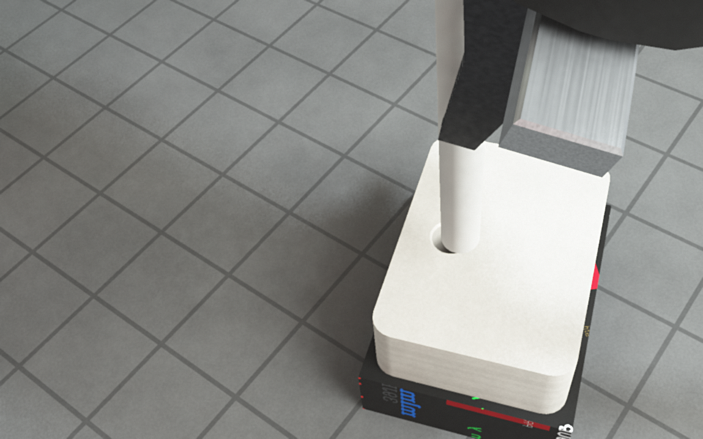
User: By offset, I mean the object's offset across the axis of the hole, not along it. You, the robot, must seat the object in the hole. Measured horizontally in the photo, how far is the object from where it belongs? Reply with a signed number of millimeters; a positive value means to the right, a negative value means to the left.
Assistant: +3 mm

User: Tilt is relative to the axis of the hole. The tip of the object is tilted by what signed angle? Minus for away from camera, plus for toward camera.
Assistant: -8°

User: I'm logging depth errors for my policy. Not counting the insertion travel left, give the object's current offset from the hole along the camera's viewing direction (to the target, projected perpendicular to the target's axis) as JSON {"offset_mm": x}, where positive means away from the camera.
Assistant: {"offset_mm": -14}

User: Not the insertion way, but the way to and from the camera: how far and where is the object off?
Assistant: 14 mm too close to the camera

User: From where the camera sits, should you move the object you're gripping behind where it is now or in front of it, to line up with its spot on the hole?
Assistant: Behind
